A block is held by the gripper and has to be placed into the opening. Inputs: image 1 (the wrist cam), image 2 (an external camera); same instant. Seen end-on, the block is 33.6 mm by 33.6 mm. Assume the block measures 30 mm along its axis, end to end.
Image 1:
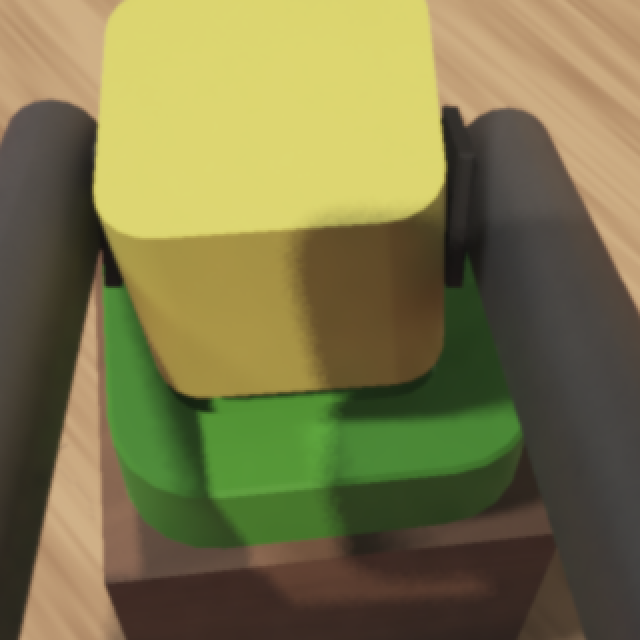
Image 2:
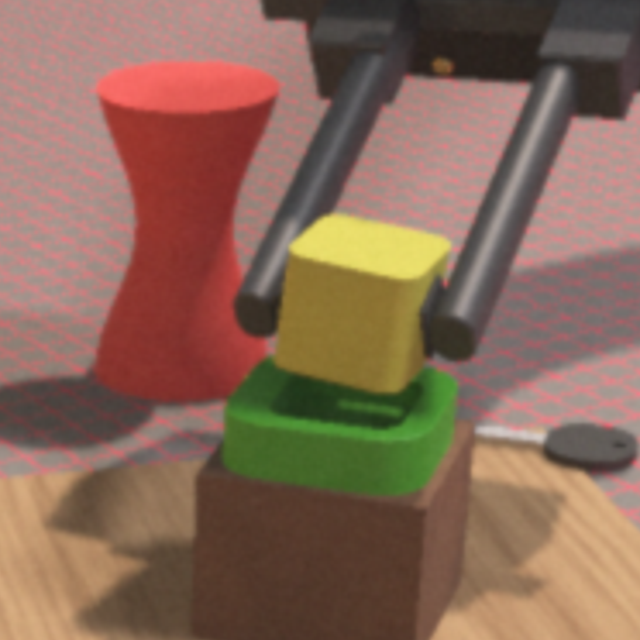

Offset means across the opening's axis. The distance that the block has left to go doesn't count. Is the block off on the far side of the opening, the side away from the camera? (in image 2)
Yes
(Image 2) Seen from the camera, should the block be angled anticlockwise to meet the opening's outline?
Yes
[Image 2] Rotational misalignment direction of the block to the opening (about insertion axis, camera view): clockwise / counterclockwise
clockwise
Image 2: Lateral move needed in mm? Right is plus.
-0.8 mm
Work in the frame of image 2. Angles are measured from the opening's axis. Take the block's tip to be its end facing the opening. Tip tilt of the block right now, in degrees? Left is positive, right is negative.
+5°
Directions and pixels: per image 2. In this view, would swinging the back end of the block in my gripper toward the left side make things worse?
No
